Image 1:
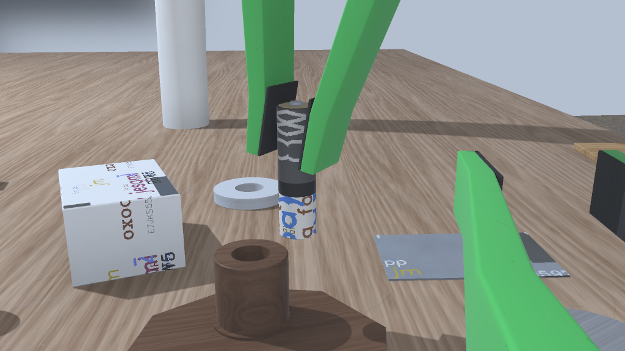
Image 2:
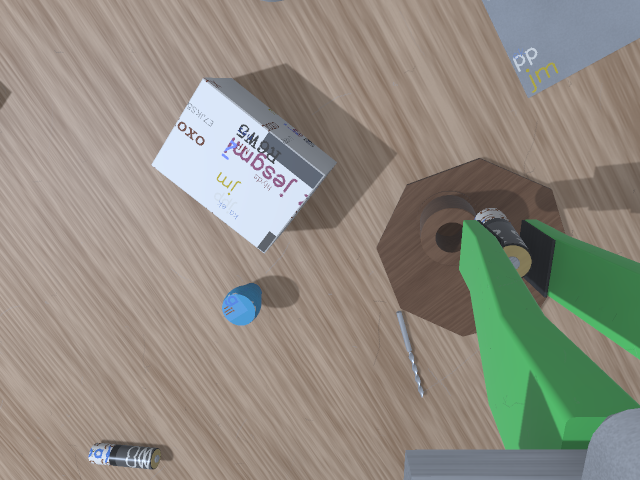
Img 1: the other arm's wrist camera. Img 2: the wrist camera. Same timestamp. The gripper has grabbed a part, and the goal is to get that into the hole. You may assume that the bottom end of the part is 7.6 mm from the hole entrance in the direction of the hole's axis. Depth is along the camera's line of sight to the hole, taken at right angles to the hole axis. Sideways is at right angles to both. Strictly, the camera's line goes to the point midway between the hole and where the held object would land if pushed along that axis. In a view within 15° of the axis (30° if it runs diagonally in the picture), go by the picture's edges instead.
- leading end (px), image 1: [297, 233]
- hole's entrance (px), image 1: [250, 253]
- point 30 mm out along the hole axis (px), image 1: [248, 179]
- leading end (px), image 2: [490, 223]
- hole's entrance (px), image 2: [451, 237]
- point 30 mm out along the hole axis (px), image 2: [457, 259]
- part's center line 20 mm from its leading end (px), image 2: [497, 236]
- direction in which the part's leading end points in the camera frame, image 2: [0.18, -0.31, 0.93]
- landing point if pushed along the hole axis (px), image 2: [487, 218]
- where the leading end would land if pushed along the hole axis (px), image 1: [298, 251]
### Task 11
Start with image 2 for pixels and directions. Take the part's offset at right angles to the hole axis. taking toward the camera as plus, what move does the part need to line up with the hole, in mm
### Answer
-3.0 mm
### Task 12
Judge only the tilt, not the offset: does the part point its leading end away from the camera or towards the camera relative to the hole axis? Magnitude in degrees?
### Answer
0°
